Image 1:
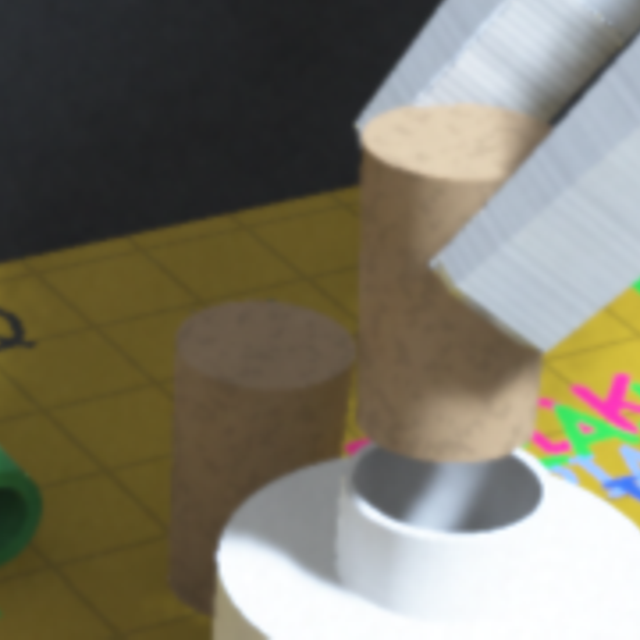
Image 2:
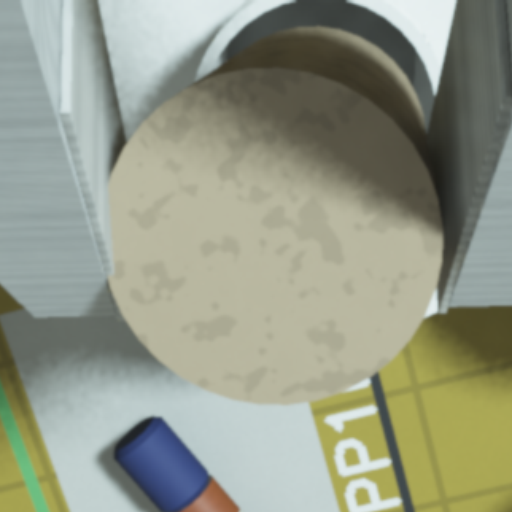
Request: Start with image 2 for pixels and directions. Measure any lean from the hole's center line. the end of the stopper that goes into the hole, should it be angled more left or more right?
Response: left
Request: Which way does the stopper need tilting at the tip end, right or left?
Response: Left
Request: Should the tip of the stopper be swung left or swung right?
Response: It should be swung left.
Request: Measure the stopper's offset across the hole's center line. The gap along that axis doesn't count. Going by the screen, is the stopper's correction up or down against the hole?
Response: The correction is up on the screen.
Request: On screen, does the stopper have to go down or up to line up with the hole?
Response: Up
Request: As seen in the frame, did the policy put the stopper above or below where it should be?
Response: Below
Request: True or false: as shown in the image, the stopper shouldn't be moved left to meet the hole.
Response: True
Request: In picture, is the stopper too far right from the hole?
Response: No
